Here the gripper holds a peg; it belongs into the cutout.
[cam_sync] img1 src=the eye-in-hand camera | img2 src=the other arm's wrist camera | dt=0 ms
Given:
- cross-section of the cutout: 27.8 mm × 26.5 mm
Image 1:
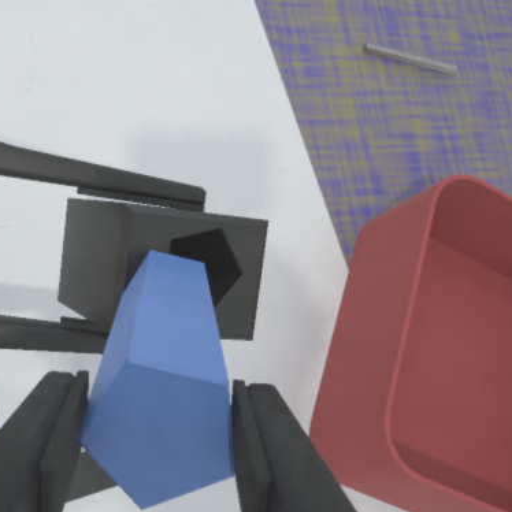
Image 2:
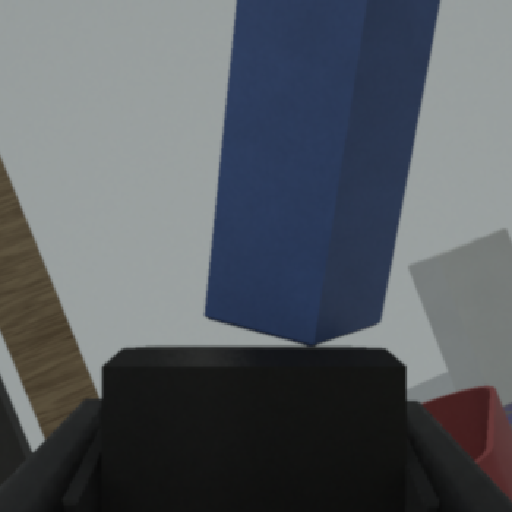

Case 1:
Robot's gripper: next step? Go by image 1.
Tilt the peg's back end 10° toward the top of the picture and 20° to the far side, pivoting on its tip. Roll it 24° counterclockwise, as seen from its back end. Move the peg 0.0095 m toward the top of the picture and 0.0114 m to the far side. Then slide it straight in.
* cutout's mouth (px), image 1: (202, 270)
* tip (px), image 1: (168, 292)
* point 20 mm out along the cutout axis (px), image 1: (230, 278)
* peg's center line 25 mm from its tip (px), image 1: (167, 310)
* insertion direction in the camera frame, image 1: [-0.36, -0.17, 0.92]
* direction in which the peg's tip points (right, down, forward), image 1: [0.01, -0.24, 0.97]
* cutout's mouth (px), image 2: (239, 346)
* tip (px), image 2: (286, 313)
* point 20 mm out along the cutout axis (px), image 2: (239, 226)
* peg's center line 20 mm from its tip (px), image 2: (305, 181)
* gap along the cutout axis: 0.0052 m
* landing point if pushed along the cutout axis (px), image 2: (286, 347)
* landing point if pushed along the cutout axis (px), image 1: (162, 289)
